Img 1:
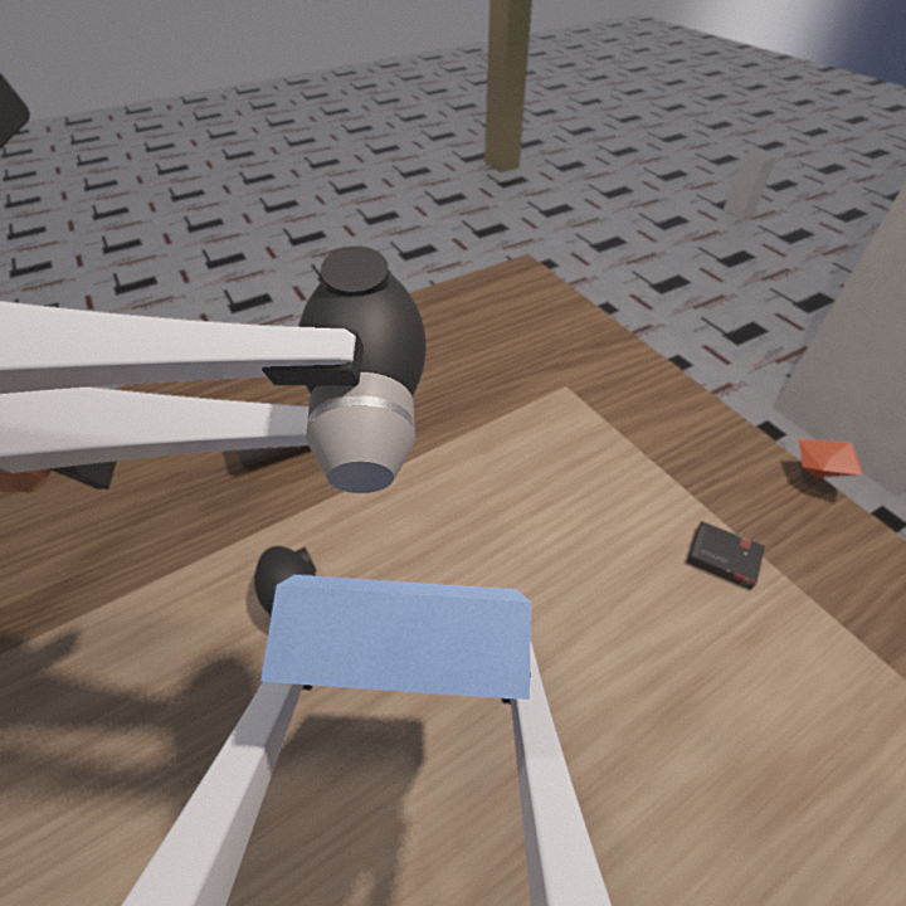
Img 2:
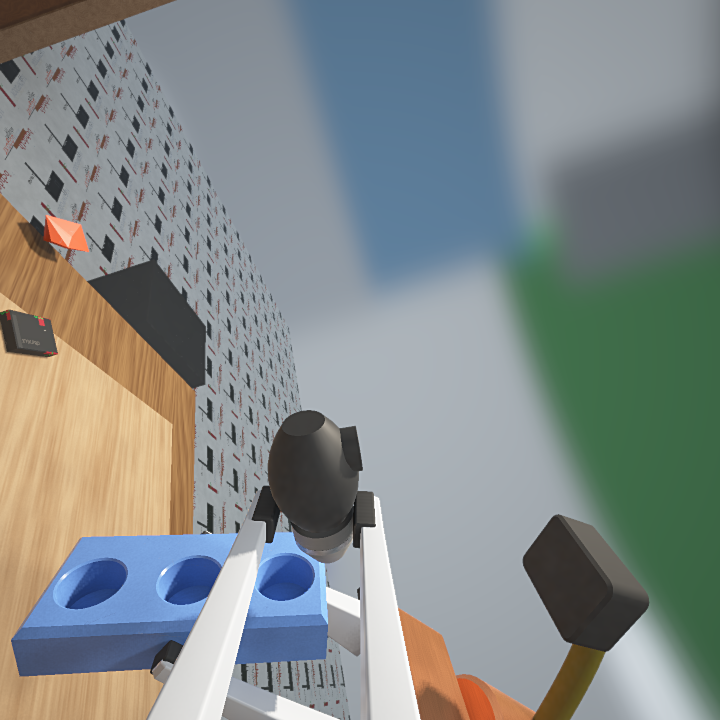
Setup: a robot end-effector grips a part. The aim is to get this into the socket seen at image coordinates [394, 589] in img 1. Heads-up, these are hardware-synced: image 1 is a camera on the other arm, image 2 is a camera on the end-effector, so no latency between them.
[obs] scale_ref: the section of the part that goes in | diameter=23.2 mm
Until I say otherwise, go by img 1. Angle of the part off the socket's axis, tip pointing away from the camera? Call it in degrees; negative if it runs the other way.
-12
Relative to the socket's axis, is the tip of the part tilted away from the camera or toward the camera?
toward
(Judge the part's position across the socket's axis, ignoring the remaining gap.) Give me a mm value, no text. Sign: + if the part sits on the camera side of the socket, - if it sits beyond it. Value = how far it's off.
15.9
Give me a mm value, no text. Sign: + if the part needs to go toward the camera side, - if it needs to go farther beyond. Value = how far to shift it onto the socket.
-15.9
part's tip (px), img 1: (361, 478)
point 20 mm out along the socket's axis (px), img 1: (403, 502)
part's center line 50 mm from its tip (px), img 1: (363, 305)
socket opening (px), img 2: (284, 575)
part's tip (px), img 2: (329, 547)
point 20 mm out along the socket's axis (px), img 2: (284, 534)
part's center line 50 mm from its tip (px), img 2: (307, 442)
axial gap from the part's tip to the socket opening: 20.1 mm
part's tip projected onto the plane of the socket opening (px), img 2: (326, 589)
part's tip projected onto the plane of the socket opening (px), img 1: (349, 576)
